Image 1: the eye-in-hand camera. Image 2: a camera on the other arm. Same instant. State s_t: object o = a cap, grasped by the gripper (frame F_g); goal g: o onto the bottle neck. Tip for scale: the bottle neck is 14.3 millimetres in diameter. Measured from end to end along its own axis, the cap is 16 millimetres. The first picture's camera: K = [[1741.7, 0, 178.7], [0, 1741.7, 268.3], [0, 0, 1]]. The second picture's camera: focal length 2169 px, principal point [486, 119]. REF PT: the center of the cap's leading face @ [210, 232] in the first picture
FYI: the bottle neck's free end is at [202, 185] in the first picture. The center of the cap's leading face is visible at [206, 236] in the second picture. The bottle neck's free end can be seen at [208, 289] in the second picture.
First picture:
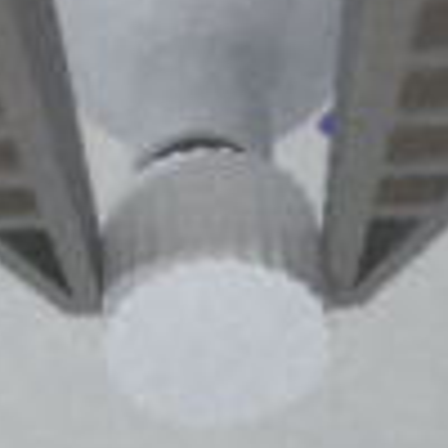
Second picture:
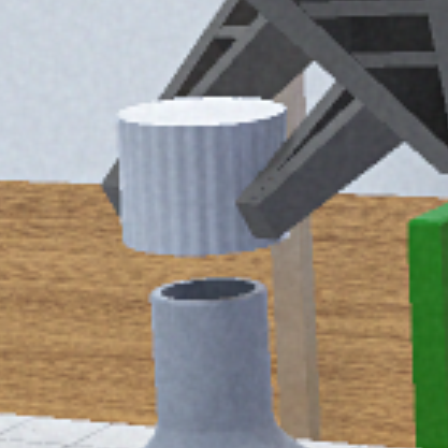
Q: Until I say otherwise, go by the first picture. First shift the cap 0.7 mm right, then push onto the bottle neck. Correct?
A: No. That move goes the wrong way. Swing the cap's back end 2° left, pivoting on its leading end. Move the cap 0.7 mm left. Then slide it straight on.
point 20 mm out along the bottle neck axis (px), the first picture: [203, 322]
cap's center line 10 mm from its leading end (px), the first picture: [215, 303]
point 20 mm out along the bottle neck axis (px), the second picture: [199, 129]
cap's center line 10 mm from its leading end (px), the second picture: [203, 156]
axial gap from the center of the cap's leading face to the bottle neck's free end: 6.9 mm
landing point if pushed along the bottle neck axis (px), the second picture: [209, 290]
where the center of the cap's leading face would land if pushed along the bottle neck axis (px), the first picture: [209, 188]
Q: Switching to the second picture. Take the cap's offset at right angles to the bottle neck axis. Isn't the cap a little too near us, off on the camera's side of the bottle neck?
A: Yes
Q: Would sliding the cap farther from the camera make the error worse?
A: No
